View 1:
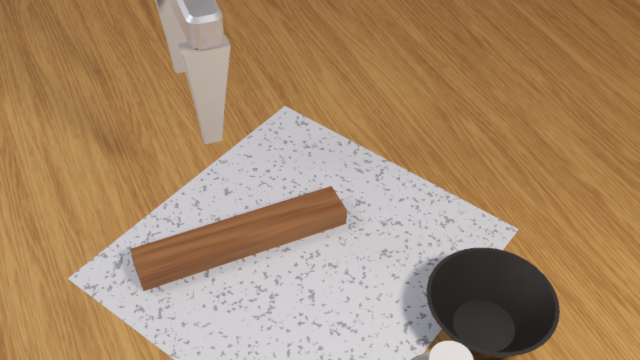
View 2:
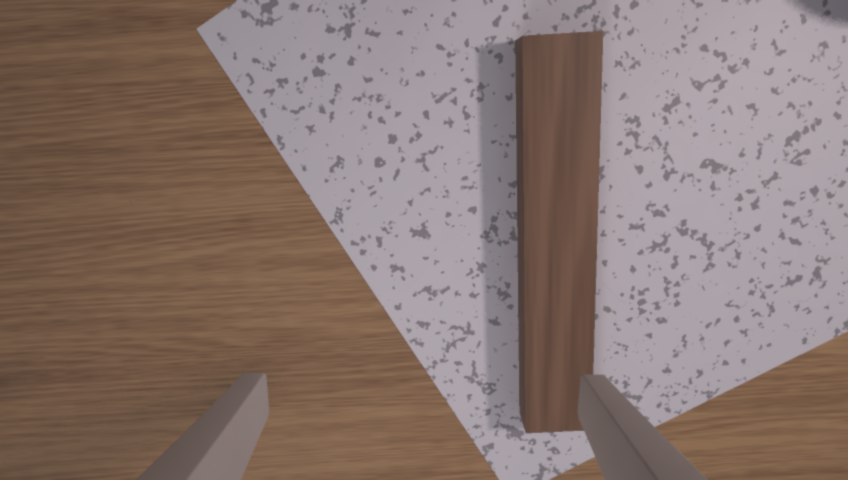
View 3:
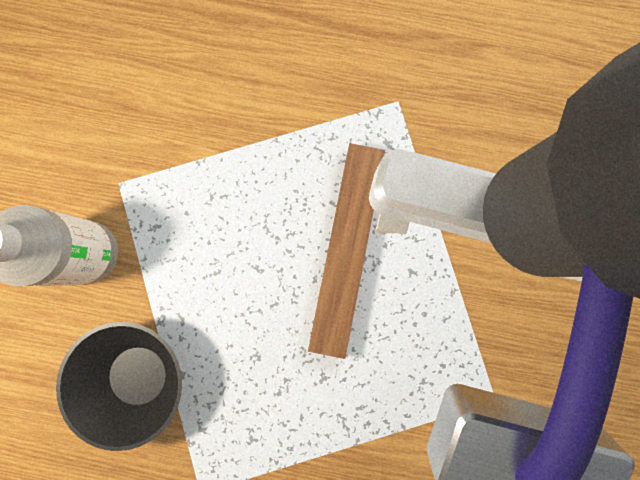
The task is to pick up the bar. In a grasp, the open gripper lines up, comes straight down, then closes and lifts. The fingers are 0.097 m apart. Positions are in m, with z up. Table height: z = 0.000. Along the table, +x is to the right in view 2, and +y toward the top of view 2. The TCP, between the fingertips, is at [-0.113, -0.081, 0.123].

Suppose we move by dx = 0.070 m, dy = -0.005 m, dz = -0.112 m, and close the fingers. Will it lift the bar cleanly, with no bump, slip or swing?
Yes.

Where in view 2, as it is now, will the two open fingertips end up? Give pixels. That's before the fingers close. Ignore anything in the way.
[464, 284] and [651, 285]

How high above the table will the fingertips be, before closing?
0.011 m

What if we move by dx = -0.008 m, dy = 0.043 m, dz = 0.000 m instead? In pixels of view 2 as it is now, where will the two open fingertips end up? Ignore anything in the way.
[227, 261] and [561, 263]

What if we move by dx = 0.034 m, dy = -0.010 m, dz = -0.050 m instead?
[388, 348] and [627, 349]
